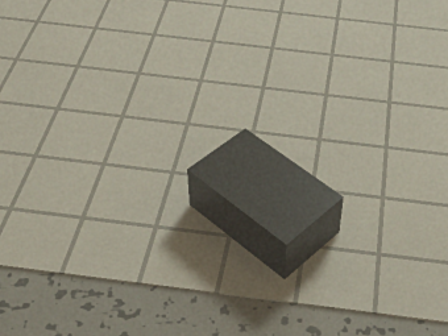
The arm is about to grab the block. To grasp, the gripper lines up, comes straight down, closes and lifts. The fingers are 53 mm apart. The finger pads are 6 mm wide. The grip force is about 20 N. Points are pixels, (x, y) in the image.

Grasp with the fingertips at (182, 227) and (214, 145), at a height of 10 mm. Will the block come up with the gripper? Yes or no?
No
